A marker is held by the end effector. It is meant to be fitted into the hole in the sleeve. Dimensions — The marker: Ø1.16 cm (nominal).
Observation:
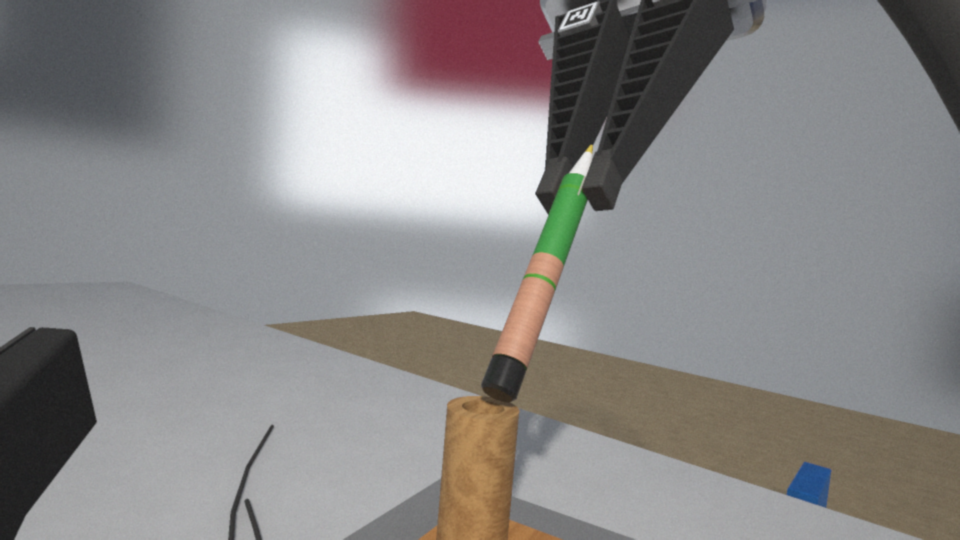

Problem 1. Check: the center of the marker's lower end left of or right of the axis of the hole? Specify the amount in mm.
Right, 4.0 mm
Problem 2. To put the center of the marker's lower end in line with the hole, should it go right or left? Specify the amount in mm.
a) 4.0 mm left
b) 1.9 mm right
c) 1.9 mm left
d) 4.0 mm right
a
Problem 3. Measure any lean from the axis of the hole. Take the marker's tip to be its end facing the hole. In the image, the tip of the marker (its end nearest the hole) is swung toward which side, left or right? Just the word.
left
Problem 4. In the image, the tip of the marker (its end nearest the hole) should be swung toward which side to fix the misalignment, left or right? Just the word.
right
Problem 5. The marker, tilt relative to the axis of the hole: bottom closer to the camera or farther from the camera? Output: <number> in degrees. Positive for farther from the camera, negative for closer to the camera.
-36
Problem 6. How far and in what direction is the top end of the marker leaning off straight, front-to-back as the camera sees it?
36° away from the camera
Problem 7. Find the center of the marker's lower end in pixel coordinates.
(497, 394)
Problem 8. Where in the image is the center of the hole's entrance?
(483, 407)
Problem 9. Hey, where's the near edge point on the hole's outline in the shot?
(482, 414)
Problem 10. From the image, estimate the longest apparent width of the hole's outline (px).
42 px
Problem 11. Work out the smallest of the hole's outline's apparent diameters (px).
14 px
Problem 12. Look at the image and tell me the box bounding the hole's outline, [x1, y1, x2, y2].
[462, 400, 504, 414]
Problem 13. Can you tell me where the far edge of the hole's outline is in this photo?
(484, 400)
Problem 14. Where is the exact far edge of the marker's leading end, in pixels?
(494, 398)
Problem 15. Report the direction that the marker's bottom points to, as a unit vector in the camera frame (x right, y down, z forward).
[-0.36, 0.80, -0.49]
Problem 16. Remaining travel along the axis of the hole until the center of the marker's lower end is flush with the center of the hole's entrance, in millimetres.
4.5 mm
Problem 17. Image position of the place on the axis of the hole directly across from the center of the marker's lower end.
(484, 392)
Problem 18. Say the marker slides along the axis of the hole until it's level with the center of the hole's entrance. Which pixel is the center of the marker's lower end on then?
(496, 409)
